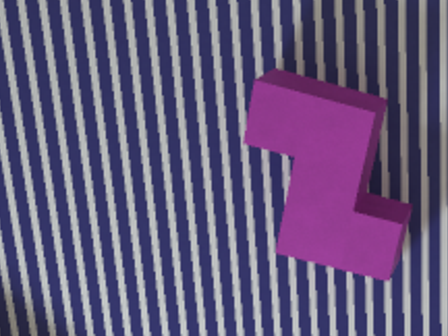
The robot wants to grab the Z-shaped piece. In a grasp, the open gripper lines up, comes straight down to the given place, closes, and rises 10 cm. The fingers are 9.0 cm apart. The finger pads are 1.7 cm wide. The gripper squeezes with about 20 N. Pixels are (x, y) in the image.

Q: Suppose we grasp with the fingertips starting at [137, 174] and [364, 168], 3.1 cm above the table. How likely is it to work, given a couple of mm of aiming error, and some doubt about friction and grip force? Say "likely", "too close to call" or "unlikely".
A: unlikely
